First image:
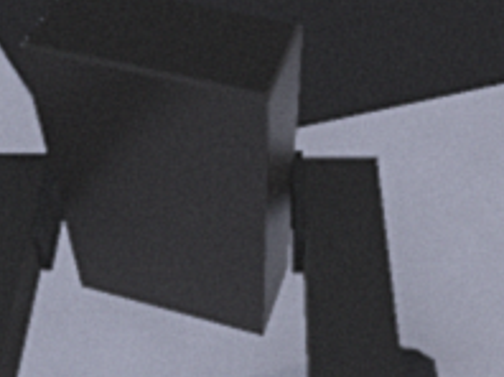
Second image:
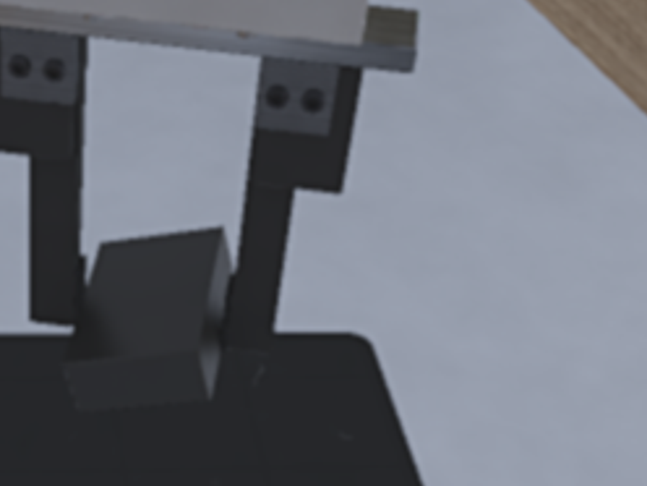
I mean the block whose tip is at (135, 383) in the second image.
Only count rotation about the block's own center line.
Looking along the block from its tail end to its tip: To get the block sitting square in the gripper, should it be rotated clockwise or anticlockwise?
Anticlockwise
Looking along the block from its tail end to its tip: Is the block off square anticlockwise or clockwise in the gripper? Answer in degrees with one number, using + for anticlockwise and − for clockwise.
-17
